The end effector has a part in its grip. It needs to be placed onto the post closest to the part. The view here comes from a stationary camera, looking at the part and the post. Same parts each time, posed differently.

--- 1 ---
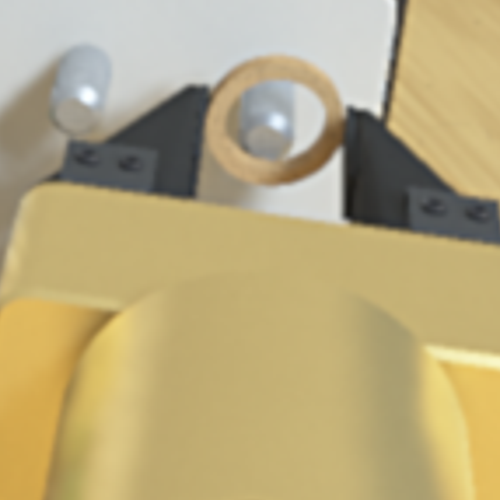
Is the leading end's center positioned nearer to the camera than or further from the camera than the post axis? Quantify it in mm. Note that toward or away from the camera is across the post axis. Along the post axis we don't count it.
nearer, 7.6 mm

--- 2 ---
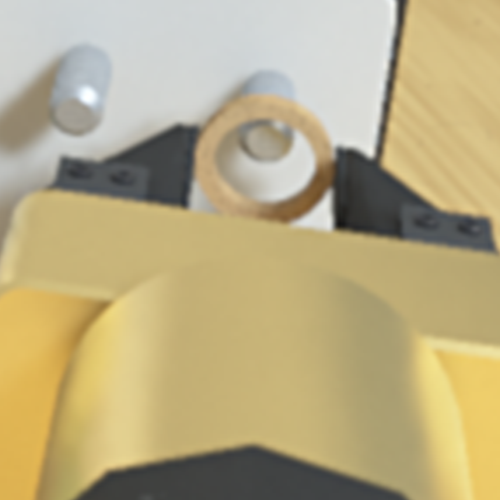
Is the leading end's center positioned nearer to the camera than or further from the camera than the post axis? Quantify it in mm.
further, 1.8 mm

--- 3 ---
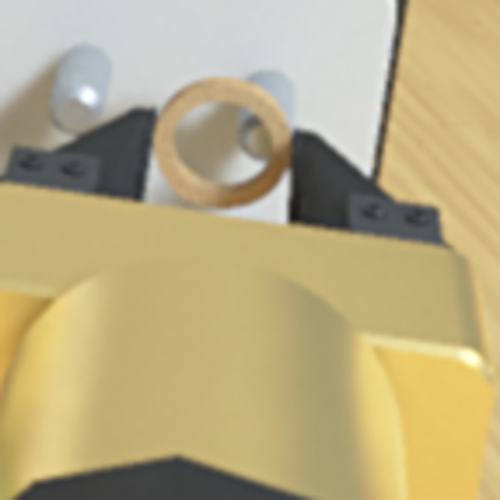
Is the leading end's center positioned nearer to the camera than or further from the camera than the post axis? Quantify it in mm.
nearer, 0.1 mm

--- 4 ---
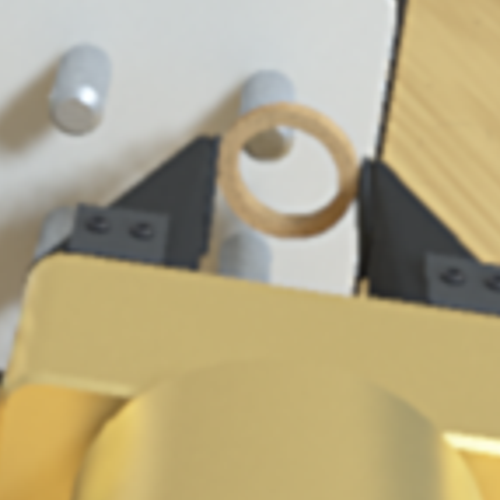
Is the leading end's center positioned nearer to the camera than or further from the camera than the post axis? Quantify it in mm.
nearer, 1.4 mm
